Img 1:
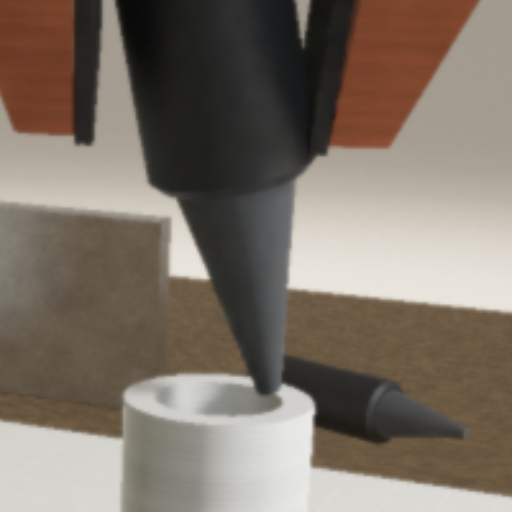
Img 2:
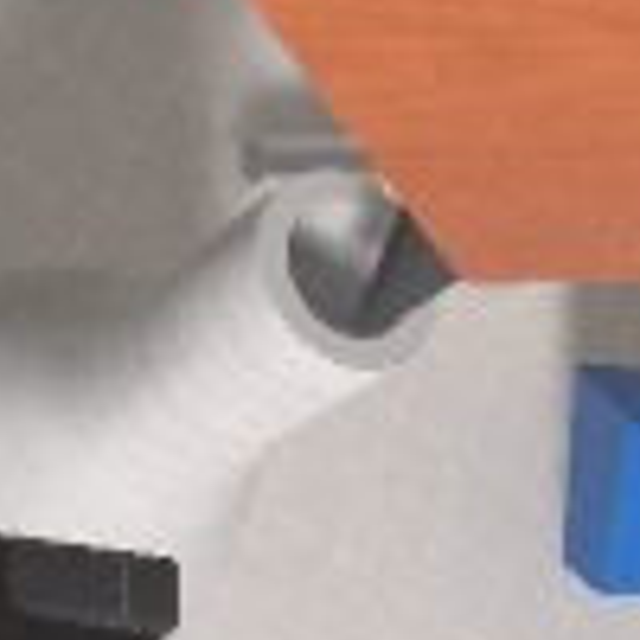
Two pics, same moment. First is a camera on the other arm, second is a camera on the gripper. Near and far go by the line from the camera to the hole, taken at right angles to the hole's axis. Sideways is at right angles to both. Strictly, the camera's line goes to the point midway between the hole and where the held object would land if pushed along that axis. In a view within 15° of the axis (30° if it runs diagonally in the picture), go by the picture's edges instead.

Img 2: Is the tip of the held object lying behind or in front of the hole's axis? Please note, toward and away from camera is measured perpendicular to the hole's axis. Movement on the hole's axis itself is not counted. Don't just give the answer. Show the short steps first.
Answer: Img 2: tip at [367, 323], hole at [350, 268]
Img 1: tip at [268, 390], hole at [218, 398]
Let g be the gap along the axis, d the offset away from img 2's camera, and s the offset downward in img 2
s ≈ 4.1 mm
In img 2 it looks -1.2 mm out along the axis: 0.66 g + 0.75 d - 0.01 s = -1.2
In img 1 it looks 0.9 mm out along the axis: 0.96 g + 0.19 d + 0.19 s = 0.9
Solving: g = 0.5 mm, d = -2.0 mm
Final answer: In front
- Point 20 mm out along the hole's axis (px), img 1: [229, 167]
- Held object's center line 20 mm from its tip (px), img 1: [232, 169]
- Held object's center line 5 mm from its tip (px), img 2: [399, 285]
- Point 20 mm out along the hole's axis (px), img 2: [512, 163]
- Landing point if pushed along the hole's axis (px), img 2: [363, 326]
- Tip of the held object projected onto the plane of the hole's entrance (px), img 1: [268, 396]
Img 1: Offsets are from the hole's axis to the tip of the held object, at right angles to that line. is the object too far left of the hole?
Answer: no
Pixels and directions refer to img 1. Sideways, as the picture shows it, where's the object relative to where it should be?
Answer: Too far right
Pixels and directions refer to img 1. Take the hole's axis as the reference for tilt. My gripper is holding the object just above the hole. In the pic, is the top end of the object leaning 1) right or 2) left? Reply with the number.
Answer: 2
